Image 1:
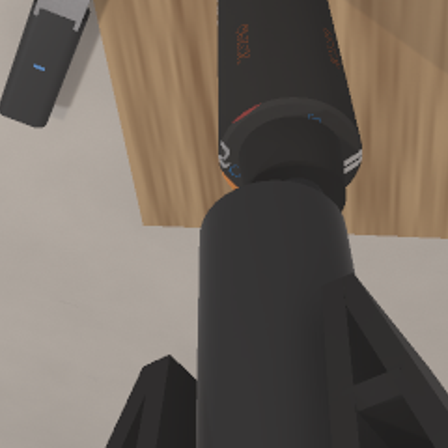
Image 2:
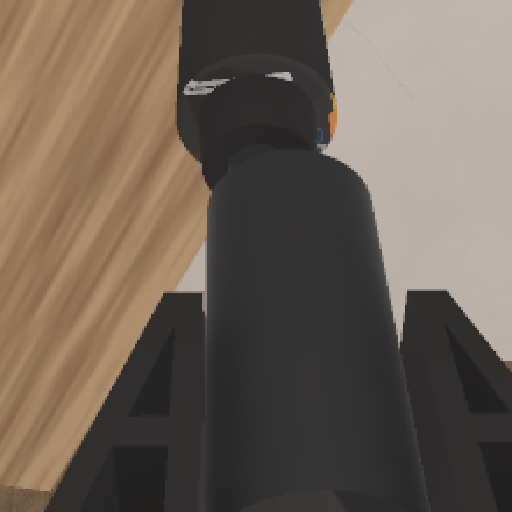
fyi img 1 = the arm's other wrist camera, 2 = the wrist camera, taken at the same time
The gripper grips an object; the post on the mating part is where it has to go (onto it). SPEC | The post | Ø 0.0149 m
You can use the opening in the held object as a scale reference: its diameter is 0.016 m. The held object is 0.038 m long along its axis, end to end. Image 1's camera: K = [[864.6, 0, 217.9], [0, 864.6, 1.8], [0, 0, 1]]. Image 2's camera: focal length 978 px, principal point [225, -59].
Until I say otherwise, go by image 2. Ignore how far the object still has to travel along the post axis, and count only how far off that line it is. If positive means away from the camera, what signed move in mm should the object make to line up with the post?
-1.4 mm
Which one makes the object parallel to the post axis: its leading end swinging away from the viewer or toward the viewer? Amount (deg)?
0°
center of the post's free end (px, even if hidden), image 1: [299, 229]
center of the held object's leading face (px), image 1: [272, 235]
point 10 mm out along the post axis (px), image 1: [307, 291]
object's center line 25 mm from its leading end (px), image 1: [287, 412]
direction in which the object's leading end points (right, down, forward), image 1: [-0.01, -0.49, 0.87]
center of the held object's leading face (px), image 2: [289, 211]
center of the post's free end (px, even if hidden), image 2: [260, 202]
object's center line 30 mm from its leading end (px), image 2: [311, 464]
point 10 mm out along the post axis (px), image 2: [264, 272]
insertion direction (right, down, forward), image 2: [-0.01, -0.49, 0.87]
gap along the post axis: 0.2 mm
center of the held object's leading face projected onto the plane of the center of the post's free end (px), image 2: [289, 210]
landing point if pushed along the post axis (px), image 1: [272, 234]
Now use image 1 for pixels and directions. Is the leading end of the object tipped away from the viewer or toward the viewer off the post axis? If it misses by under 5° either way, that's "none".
none
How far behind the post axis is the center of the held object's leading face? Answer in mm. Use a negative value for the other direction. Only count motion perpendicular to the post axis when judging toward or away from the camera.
0.4
